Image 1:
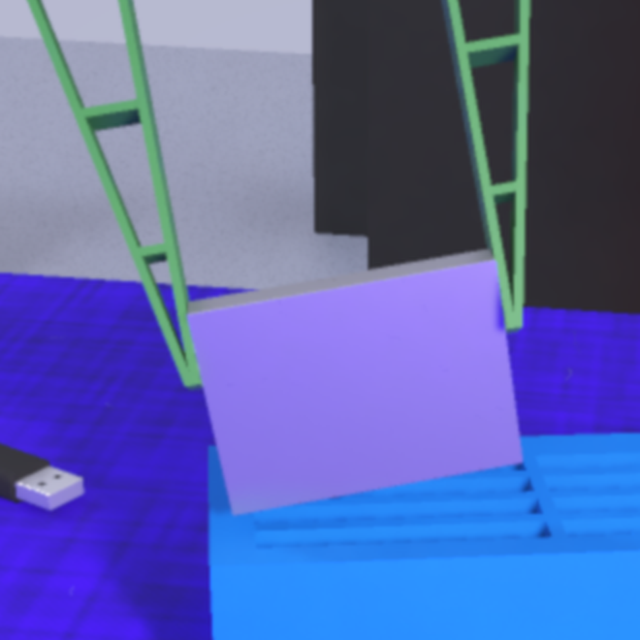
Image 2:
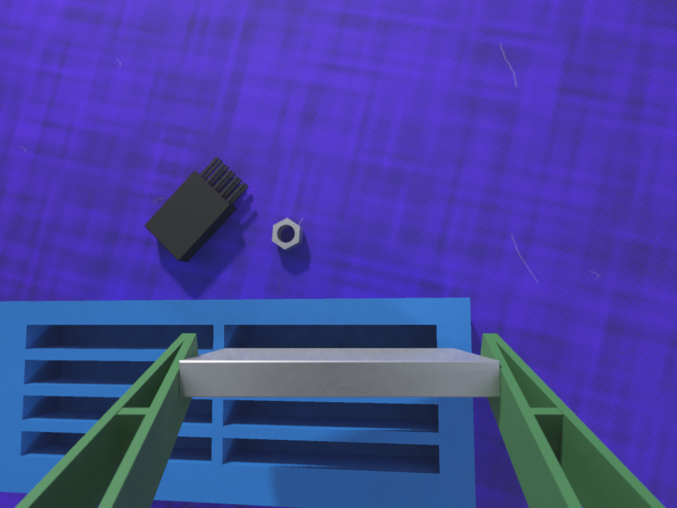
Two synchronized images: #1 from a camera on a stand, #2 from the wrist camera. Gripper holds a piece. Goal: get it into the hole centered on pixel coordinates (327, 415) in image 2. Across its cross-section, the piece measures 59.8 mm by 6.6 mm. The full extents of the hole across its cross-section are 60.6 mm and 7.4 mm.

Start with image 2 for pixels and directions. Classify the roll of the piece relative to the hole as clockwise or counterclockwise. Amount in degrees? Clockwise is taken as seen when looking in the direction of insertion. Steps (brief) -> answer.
Across its leading end, its midline runs from (225, 360) to (453, 360)
Matched to the hole, that would run from (225, 361) to (453, 360)
So it's rolled about 0°
Answer: 0 degrees

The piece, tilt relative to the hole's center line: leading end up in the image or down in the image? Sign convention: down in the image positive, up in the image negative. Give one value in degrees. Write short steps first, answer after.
Leading end at (339, 360)
30 mm back along its center line: (339, 371)
If it were straight, that would be at (315, 373)
The difference has a component of 1.6 px up in the image
At about 4.82 px/mm, that's 1.6 / 4.82 = 0.3 mm
Its tail end leans asin(0.3 / 30) = 1° that way, so its leading end points down in the image
Answer: 1

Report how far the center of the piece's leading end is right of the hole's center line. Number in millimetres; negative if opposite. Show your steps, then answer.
Leading end at (339, 360), hole at (327, 415)
Gap along the axis ≈ 9.4 mm
Pushed straight in, it lands at (344, 357)
Its miss has a component of 17.6 px right
Scale that way ≈ 3.55 px/mm
Offset = 17.6 / 3.55 = 5.0 mm
Answer: 5.0

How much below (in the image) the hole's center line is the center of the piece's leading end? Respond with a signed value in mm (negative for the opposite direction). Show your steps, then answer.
Leading end at (339, 360), hole at (327, 415)
Gap along the axis ≈ 9.4 mm
Pushed straight in, it lands at (344, 357)
Its miss has a component of 58.0 px up in the image
Scale that way ≈ 3.67 px/mm
Offset = 58.0 / 3.67 = 15.8 mm
Answer: -15.8

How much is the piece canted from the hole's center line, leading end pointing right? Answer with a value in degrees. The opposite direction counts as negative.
-10

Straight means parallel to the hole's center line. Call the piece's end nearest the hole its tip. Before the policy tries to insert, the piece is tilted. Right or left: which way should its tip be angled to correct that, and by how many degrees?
Right, 10 degrees
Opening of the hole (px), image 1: (393, 488)
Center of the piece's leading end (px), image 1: (377, 482)
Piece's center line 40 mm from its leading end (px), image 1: (344, 301)
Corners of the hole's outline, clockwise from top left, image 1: (251, 485), (528, 476), (534, 491), (252, 501)
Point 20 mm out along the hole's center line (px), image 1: (394, 403)
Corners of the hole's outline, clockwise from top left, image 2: (223, 399), (438, 404), (438, 432), (222, 426)
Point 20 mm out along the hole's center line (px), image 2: (311, 430)
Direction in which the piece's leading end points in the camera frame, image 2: [0.00, 0.11, 0.99]
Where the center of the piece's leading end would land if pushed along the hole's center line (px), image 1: (377, 522)

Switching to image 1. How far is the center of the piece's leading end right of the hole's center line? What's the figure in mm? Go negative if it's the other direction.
-3.4

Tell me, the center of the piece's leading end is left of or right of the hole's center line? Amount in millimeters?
Left, 3.4 mm
